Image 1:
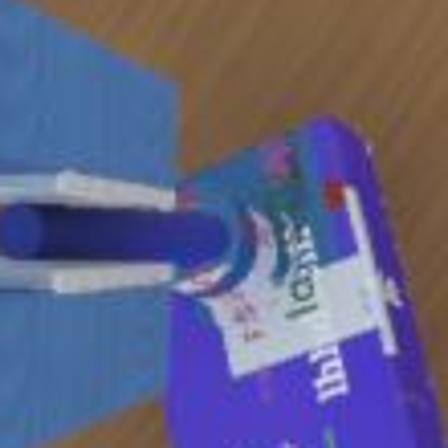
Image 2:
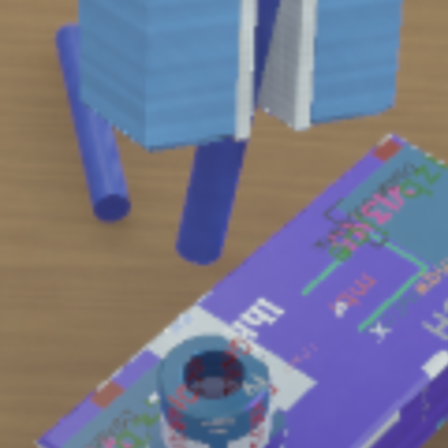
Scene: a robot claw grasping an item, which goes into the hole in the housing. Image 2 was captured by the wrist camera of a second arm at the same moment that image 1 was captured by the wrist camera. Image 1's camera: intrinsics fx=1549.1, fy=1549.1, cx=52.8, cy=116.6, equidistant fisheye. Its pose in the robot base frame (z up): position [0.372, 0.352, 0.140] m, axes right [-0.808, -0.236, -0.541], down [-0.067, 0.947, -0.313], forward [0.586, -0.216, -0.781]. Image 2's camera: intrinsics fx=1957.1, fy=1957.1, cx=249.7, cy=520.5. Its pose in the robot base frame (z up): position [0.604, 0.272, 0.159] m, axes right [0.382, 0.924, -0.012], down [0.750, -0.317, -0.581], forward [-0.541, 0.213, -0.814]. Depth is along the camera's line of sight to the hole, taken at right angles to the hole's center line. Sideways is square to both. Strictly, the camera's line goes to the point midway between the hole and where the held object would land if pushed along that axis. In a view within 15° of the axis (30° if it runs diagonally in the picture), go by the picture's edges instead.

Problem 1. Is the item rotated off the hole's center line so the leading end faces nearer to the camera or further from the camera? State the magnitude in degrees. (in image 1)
Further, 6°
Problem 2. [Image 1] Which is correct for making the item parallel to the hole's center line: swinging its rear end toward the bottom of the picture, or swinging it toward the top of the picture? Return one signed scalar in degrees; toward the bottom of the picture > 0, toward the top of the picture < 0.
-12
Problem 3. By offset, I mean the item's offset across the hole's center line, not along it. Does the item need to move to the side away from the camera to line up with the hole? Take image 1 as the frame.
Yes
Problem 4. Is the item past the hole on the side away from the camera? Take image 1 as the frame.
No
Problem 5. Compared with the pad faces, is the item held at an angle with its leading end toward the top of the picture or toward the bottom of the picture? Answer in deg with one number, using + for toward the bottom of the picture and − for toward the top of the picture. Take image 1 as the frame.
0
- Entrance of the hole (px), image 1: (191, 236)
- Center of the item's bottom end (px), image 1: (208, 237)
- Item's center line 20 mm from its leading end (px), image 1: (114, 234)
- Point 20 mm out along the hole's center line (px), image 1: (105, 191)
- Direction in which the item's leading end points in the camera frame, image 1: [0.55, 0.08, 0.83]
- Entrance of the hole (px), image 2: (213, 373)
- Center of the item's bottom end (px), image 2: (198, 249)
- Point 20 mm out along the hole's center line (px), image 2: (208, 255)
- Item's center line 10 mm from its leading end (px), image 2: (213, 180)
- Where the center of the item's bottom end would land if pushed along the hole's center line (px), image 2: (201, 315)
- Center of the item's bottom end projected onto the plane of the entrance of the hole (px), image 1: (253, 261)
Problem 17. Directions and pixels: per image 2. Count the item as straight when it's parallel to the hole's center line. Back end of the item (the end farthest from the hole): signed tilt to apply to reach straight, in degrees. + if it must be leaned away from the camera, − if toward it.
-7°
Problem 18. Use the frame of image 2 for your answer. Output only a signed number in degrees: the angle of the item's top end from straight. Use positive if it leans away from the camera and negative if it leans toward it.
7
